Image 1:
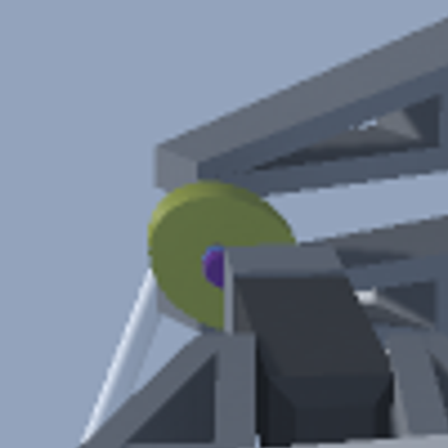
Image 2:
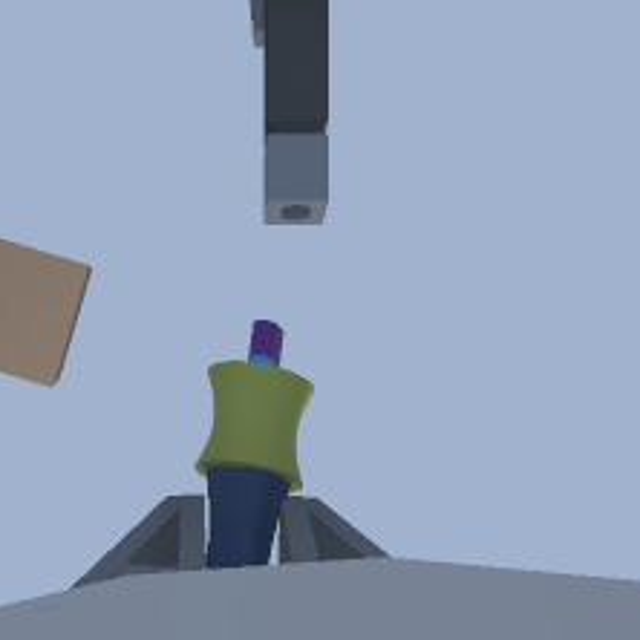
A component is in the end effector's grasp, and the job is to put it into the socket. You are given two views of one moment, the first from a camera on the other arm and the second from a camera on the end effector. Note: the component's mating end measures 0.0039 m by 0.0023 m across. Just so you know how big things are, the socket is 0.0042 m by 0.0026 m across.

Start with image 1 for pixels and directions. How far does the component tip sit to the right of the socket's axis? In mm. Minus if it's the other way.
-3
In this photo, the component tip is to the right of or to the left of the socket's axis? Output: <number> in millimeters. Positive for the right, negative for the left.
-3
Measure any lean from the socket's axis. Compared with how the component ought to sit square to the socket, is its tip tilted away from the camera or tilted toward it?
Toward it
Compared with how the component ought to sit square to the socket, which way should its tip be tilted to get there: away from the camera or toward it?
Away from the camera
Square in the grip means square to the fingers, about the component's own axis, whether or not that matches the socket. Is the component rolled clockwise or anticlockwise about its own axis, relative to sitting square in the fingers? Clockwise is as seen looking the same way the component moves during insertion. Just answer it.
anticlockwise
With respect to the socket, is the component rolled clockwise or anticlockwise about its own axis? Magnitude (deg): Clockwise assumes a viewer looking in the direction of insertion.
27° anticlockwise
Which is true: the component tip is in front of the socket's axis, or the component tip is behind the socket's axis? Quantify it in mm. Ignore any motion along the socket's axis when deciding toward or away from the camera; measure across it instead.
2 mm behind
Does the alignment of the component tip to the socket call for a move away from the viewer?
no
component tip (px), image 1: (230, 276)
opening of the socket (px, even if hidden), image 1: (277, 285)
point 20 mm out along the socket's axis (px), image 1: (248, 210)
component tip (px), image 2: (268, 326)
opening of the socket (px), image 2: (295, 212)
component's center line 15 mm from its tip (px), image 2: (248, 480)
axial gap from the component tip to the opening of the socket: 10 mm
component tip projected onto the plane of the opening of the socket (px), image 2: (269, 219)
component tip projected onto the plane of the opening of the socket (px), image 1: (245, 319)
